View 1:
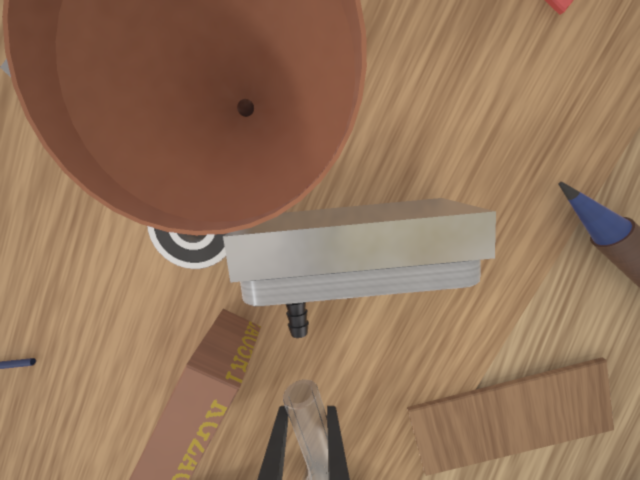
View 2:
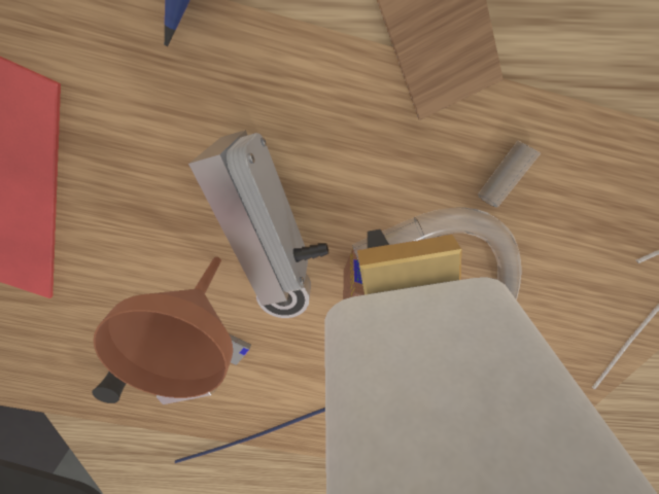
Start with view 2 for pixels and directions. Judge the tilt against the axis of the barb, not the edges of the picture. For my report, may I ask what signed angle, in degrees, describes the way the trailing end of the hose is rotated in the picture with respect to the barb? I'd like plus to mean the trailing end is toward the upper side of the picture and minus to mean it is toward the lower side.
+12°

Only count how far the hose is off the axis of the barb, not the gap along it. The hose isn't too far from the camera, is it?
No, it isn't.

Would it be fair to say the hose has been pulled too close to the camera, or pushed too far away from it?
pulled

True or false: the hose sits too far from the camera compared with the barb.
False

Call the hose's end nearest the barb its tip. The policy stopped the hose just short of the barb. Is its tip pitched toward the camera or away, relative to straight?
Its tip is pitched toward the camera.

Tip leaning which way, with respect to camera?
Toward the camera.

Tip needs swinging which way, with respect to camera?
Away from the camera.

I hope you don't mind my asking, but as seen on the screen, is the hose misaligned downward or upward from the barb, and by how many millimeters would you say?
Downward, 7 mm

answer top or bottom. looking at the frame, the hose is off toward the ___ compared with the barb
bottom

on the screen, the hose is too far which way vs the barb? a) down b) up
a
